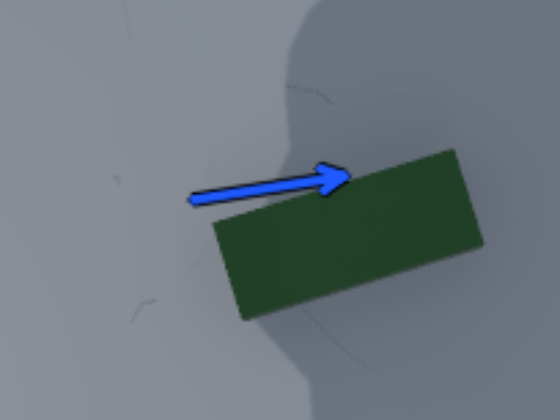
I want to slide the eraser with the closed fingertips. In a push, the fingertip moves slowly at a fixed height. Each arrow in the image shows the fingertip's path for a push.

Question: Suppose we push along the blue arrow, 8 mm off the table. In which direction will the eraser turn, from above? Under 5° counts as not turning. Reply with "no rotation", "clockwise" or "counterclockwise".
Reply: no rotation
